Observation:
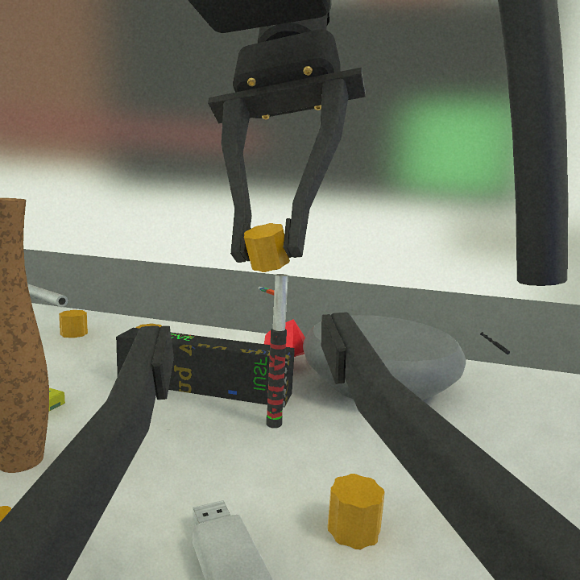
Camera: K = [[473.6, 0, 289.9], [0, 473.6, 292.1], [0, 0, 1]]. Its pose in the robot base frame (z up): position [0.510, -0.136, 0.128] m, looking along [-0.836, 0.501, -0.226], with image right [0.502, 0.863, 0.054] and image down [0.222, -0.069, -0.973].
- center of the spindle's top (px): [281, 275]
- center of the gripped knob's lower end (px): [270, 263]
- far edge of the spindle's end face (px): [281, 273]
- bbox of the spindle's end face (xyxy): [275, 273, 288, 276]
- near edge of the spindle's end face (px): [281, 276]
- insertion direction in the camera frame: [-0.05, 0.97, 0.23]
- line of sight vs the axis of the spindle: 79.0°
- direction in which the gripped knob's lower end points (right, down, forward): [0.19, 0.87, 0.45]
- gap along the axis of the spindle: 5 mm
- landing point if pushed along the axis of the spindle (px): [270, 273]
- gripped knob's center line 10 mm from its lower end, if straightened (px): [271, 243]

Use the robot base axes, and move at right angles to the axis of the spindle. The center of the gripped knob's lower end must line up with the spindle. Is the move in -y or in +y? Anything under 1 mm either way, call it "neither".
+y

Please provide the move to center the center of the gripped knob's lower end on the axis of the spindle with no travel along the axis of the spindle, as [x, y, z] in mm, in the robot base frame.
[4.3, 4.1, 0.0]

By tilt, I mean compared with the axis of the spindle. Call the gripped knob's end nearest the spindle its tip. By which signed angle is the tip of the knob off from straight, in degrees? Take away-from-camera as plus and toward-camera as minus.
+14.1°

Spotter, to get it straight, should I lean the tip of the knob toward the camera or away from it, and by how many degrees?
Toward the camera, 14.1°

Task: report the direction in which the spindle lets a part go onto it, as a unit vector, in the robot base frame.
[0.00, 0.00, -1.00]

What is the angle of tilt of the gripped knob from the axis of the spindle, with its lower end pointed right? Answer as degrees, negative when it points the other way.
14.3

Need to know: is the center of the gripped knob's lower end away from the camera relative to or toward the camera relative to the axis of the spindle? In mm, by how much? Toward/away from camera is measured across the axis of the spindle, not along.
Hard to tell from this view: probably between 2 mm toward and 9 mm away. I'd look again from closer, or from another side.
